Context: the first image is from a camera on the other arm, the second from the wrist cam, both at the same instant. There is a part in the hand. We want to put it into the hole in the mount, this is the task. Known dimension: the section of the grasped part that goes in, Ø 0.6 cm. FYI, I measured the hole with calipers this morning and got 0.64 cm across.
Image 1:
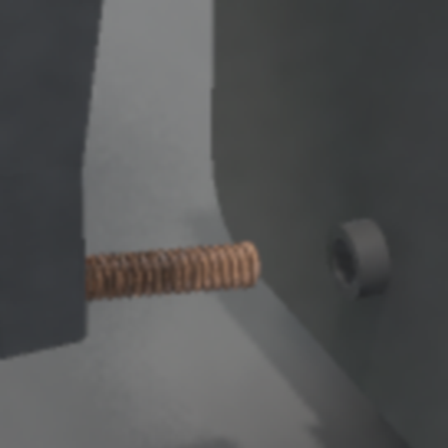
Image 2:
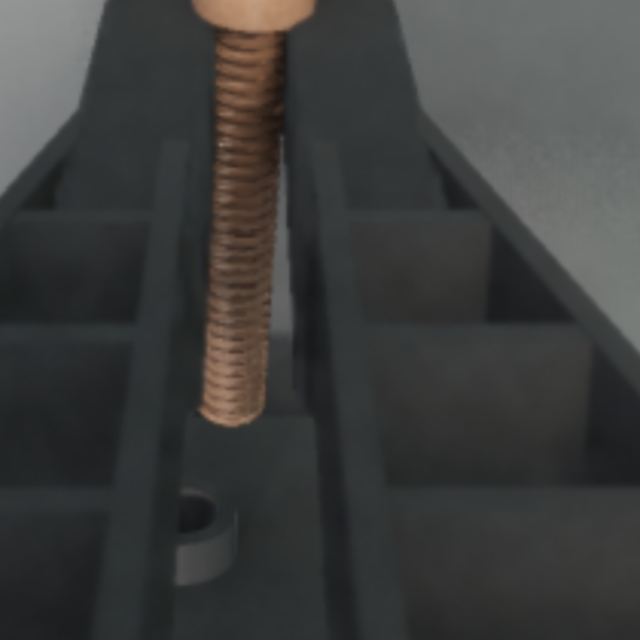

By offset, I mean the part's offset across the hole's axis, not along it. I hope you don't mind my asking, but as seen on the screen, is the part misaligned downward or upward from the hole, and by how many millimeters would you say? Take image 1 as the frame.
Upward, 2.3 mm
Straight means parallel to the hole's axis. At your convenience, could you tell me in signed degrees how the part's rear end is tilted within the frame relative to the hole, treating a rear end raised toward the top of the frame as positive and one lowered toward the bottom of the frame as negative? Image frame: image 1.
+7.6°
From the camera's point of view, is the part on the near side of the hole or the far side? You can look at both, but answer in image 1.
The far side.
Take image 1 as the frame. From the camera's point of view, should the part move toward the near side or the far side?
Toward the near side.
